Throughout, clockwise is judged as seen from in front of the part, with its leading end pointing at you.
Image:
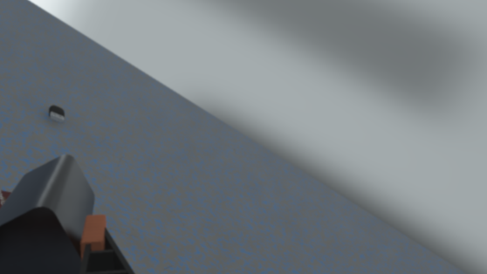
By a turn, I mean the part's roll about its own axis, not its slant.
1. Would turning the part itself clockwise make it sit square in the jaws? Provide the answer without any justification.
no
